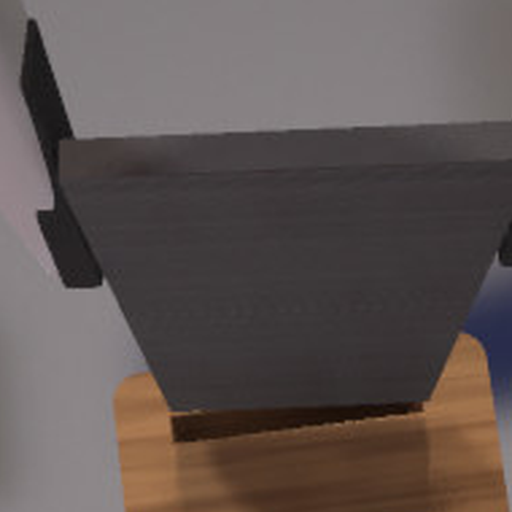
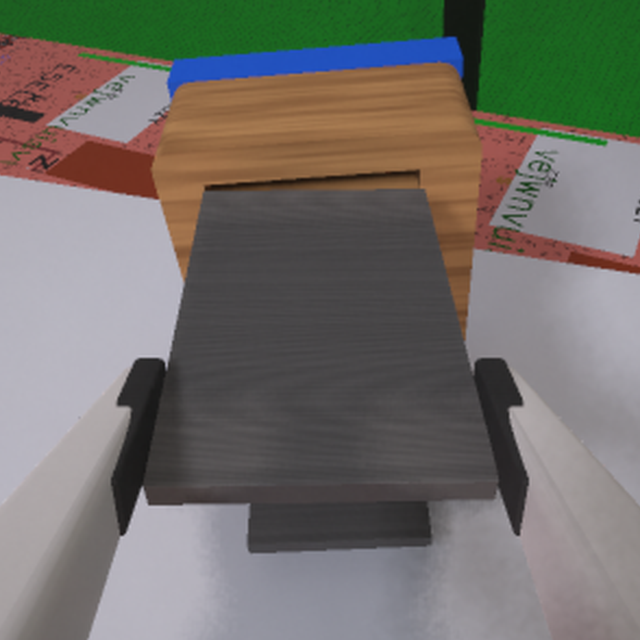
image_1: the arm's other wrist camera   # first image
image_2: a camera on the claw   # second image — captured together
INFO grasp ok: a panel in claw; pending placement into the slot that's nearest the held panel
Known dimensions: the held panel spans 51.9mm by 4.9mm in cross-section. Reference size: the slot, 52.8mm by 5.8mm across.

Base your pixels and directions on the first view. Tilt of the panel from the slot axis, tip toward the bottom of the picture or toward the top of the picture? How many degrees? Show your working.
Tip at (299, 395)
50 mm back along its center line: (298, 284)
If it were straight, that would be at (294, 305)
The difference has a component of 21.3 px toward the top of the picture
At about 6.69 px/mm, that's 21.3 / 6.69 = 3.2 mm
Its rear end leans asin(3.2 / 50) = 4° that way, so its tip points toward the bottom of the picture
Answer: 4 degrees down

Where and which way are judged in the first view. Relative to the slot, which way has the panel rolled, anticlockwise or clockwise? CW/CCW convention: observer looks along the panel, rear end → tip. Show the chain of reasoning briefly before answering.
Across its tip, its midline runs from (170, 401) to (427, 390)
Matched to the slot, that would run from (171, 411) to (426, 380)
So it's rolled about 5° clockwise
Answer: clockwise

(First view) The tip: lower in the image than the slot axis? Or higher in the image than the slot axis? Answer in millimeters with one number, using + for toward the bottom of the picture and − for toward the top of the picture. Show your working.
Tip at (299, 395), slot at (297, 414)
Gap along the axis ≈ 7.2 mm
Pushed straight in, it lands at (299, 404)
Its miss has a component of 9.6 px toward the top of the picture
Scale that way ≈ 4.67 px/mm
Offset = 9.6 / 4.67 = 2.1 mm
Answer: -2.1
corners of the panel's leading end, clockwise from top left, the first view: (170, 389), (427, 378), (428, 402), (171, 412)
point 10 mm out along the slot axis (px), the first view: (296, 402)
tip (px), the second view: (314, 198)
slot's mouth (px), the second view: (312, 188)
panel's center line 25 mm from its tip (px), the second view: (316, 261)
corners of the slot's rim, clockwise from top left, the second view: (203, 186), (420, 170), (419, 190), (208, 205)
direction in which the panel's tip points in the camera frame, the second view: [-0.02, -0.65, 0.76]
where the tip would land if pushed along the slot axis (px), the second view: (314, 181)
